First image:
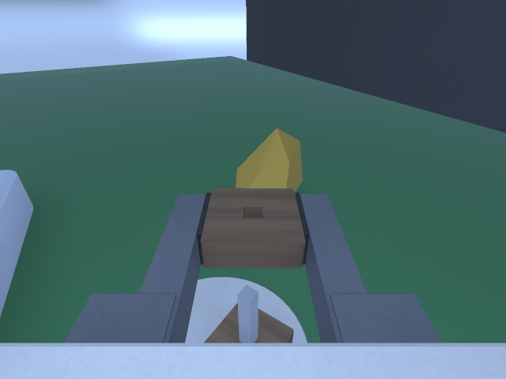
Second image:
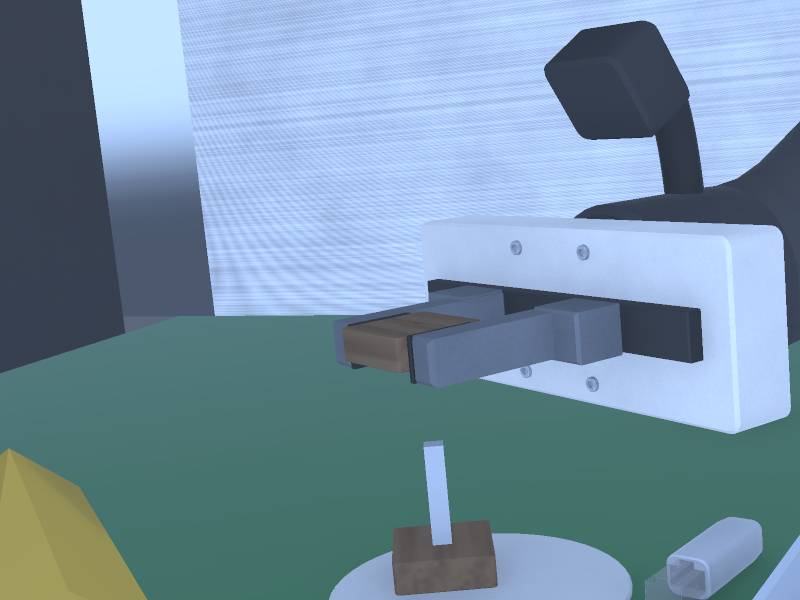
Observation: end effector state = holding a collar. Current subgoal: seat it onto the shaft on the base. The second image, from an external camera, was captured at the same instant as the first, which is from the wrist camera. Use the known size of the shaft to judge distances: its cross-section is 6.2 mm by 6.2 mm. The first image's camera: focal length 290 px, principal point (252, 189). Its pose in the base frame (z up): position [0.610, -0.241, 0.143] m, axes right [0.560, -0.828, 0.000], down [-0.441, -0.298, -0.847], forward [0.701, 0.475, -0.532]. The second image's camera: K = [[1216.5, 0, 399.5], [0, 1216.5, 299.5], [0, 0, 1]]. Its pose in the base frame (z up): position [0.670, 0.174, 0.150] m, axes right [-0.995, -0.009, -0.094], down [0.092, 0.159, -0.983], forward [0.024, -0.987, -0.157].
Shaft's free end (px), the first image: (247, 293)
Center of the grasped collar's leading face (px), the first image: (252, 235)
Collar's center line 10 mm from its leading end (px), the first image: (253, 213)
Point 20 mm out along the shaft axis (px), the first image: (247, 257)
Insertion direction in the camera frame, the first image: [0.00, 0.85, 0.53]
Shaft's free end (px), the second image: (433, 443)
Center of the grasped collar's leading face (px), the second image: (413, 357)
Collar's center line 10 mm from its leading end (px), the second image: (410, 325)
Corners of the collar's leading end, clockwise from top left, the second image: (343, 361), (426, 342), (485, 353), (399, 373)
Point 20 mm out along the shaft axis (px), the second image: (427, 381)
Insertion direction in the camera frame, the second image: [0.09, 0.98, 0.16]
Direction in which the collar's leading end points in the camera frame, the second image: [0.10, 0.98, 0.15]
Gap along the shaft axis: 28 mm
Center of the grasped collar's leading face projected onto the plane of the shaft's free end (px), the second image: (421, 444)
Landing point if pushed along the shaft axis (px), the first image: (252, 287)
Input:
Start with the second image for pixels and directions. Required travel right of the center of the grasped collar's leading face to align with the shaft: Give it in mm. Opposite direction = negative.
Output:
4
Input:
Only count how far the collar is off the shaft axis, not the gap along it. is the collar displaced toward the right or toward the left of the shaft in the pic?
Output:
toward the left
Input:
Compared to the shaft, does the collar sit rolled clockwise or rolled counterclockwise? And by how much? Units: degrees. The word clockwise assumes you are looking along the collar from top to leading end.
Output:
Counterclockwise, 34°
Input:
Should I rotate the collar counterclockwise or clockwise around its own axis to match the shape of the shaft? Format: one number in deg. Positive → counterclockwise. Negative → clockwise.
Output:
-34
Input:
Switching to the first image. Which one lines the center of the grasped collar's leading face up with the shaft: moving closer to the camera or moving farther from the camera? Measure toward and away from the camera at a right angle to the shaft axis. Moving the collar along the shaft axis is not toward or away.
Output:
Closer
